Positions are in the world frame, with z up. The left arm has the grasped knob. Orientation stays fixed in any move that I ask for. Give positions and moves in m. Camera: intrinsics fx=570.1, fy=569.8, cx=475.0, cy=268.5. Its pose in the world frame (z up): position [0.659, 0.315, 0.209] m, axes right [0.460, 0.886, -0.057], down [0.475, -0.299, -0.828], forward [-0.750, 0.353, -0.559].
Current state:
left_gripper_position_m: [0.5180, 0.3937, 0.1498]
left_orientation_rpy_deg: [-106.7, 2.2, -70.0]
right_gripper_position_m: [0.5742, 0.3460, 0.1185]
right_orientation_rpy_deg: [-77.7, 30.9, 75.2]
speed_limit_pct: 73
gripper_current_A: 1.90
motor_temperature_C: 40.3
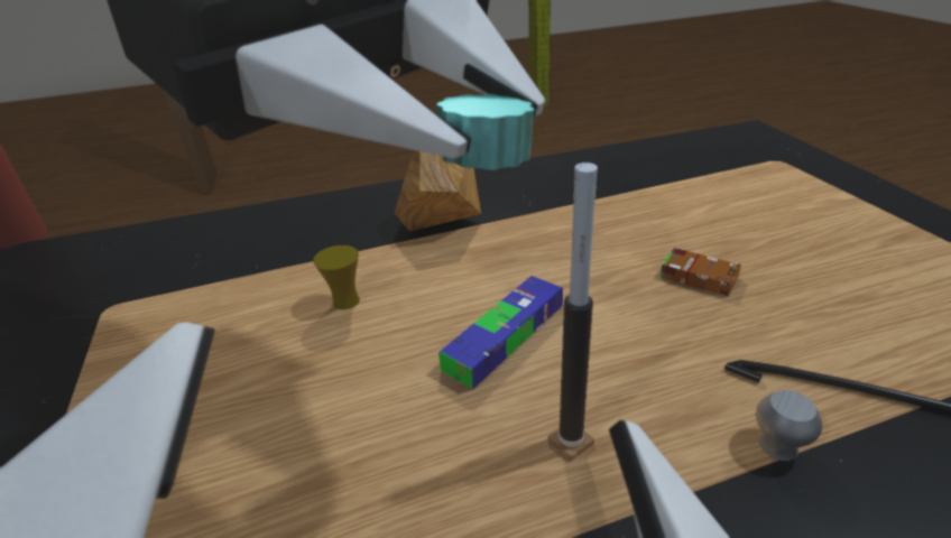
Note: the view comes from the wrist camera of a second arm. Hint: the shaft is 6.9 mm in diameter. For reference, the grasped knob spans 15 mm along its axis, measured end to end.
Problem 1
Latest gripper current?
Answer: 1.90 A
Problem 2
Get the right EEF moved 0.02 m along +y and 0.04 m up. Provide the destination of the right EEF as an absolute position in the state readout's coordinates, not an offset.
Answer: [0.5742, 0.3660, 0.1585]
